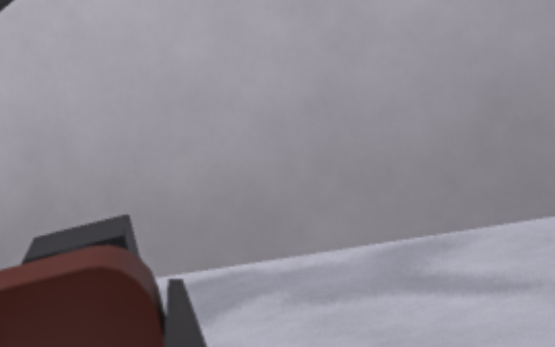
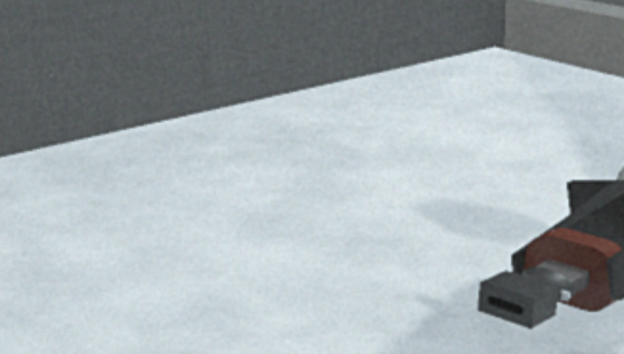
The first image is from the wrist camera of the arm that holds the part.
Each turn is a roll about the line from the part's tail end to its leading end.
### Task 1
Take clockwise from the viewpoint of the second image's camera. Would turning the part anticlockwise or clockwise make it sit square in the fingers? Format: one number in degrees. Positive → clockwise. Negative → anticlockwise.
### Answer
-14
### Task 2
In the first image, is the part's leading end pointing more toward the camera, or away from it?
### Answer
away
